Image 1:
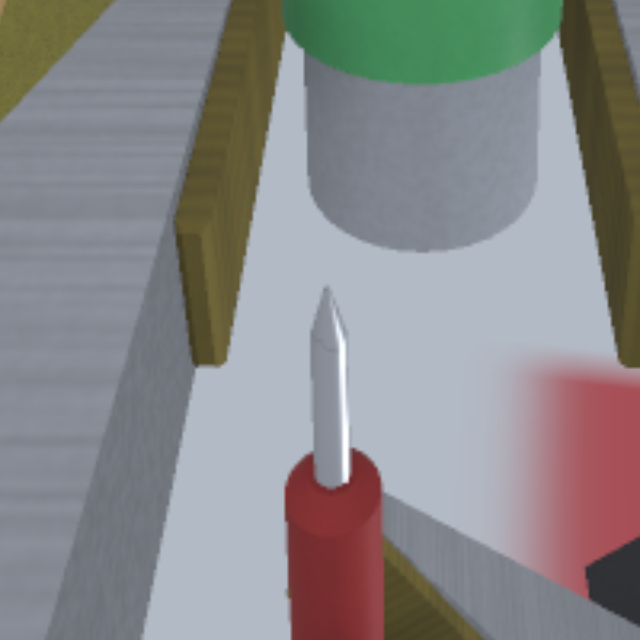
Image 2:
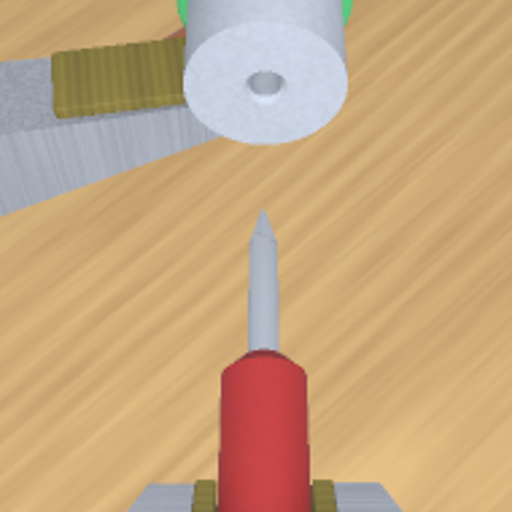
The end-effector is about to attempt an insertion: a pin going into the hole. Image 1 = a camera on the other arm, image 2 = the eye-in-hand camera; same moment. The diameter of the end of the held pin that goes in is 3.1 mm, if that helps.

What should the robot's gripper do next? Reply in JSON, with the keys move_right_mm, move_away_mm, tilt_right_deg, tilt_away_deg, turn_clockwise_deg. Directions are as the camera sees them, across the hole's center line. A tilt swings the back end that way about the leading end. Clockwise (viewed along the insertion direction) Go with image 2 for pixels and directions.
{"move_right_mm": 0.4, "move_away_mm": -7.9, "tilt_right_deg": 0, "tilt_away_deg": 0, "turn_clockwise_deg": 0}
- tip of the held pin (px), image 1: x=326, y=288
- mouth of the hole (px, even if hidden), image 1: x=422, y=169
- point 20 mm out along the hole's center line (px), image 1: x=423, y=373
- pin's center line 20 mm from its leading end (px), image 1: x=333, y=479
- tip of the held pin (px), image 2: x=263, y=210
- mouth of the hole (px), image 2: x=265, y=88
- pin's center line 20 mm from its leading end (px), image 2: x=263, y=368
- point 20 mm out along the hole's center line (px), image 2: x=266, y=232
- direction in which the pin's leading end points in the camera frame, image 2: [-0.01, -0.84, 0.54]
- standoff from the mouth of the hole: 11.0 mm
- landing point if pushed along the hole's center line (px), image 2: x=262, y=137
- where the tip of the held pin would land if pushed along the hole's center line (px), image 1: x=323, y=173
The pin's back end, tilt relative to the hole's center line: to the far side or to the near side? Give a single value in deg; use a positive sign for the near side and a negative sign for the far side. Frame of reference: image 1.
0
